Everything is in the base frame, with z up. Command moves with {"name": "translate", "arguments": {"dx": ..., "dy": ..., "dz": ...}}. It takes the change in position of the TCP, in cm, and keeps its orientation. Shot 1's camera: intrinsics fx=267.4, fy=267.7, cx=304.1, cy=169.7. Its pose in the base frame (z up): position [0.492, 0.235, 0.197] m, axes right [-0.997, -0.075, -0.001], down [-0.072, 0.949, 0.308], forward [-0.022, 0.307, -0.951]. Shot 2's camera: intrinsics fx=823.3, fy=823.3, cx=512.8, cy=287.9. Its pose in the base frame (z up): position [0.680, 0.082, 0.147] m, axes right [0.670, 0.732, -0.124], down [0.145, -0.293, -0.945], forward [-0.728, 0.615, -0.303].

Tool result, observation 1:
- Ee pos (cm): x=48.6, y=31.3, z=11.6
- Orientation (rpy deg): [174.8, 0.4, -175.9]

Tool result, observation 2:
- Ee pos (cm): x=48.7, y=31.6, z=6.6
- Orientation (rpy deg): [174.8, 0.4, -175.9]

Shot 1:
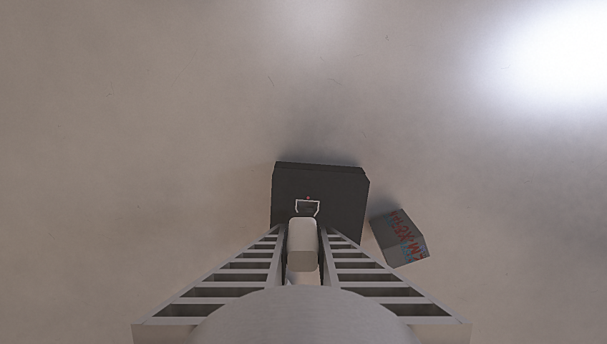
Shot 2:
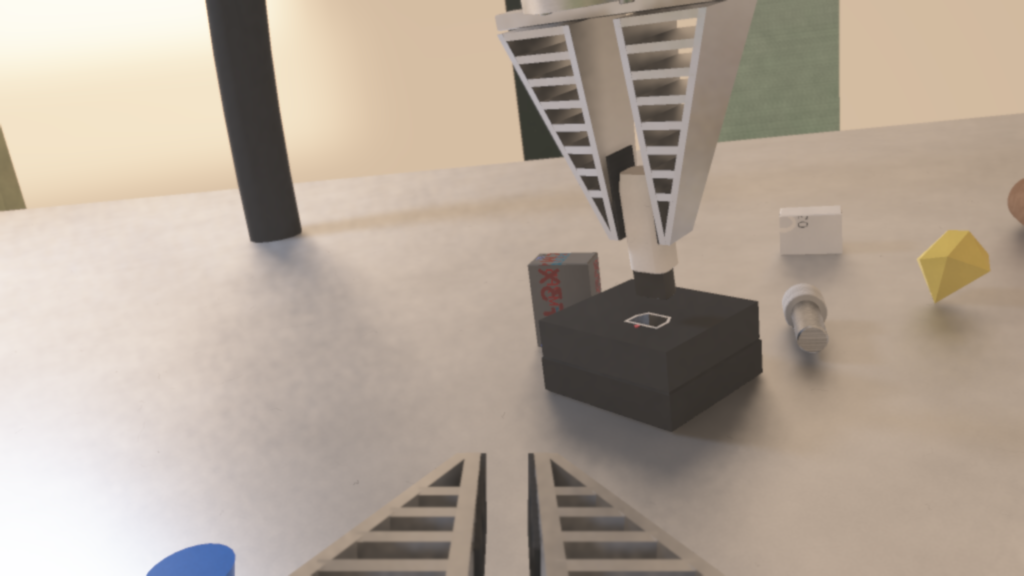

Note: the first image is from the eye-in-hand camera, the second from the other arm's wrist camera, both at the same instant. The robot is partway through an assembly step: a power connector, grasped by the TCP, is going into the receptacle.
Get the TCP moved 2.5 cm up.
{"name": "translate", "arguments": {"dx": 0.0, "dy": 0.0, "dz": 2.5}}
